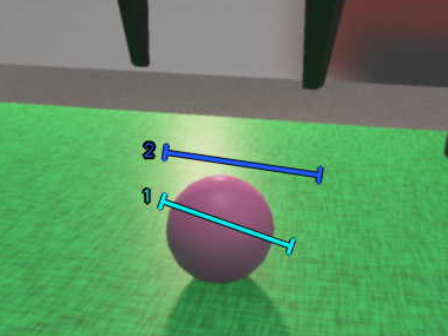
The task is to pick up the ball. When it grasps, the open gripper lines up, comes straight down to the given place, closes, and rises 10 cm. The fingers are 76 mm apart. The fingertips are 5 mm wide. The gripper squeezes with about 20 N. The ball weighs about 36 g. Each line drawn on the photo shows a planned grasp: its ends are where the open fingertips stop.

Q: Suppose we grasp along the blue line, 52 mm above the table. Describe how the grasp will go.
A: The fingers miss it, and close on air.
